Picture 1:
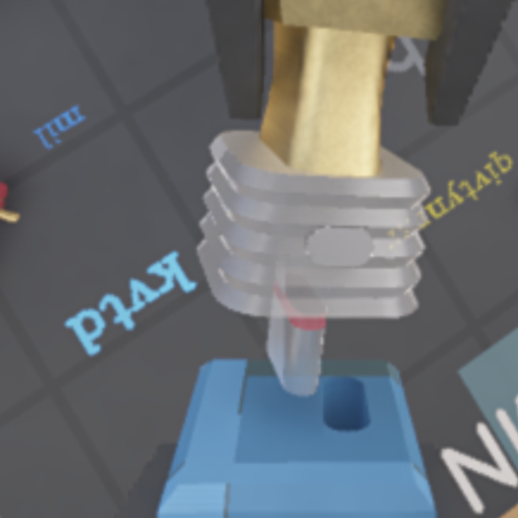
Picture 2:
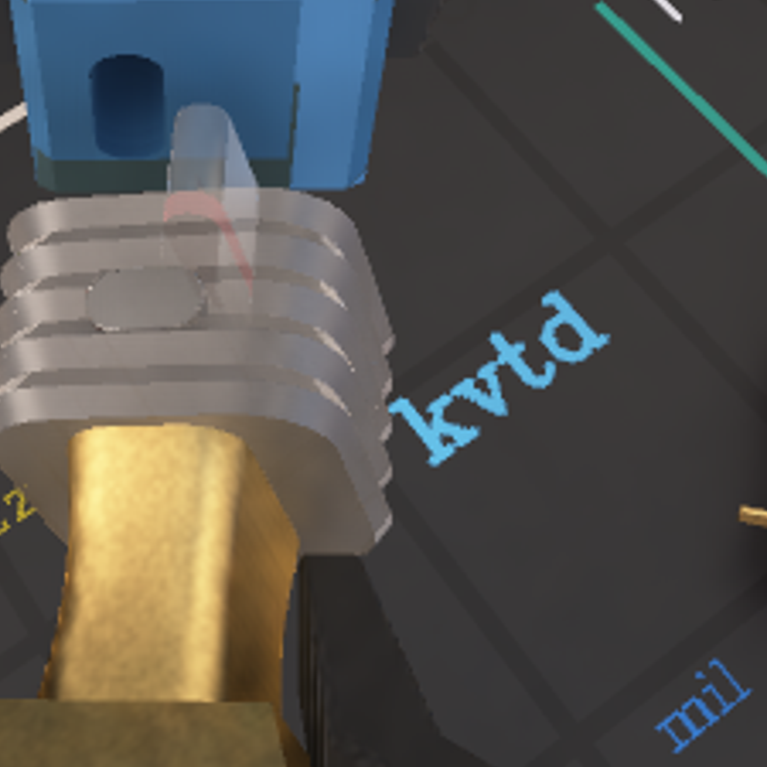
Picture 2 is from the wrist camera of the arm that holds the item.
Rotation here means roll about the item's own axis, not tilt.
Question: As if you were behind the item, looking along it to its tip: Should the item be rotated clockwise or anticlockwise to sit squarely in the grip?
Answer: Clockwise

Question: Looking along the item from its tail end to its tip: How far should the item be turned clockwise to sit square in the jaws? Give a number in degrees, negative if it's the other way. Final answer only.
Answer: 14.2

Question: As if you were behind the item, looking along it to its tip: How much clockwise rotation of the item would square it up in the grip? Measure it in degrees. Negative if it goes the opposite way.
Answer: 14.2

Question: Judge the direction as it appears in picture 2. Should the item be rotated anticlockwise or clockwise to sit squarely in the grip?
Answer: Clockwise
